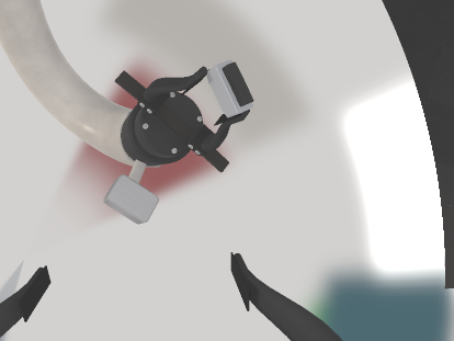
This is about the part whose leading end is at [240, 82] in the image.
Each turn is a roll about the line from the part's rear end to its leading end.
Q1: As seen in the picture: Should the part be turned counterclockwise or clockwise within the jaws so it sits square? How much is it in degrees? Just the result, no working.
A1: 24.5 deg counterclockwise
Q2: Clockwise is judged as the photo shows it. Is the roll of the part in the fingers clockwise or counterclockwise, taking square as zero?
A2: clockwise
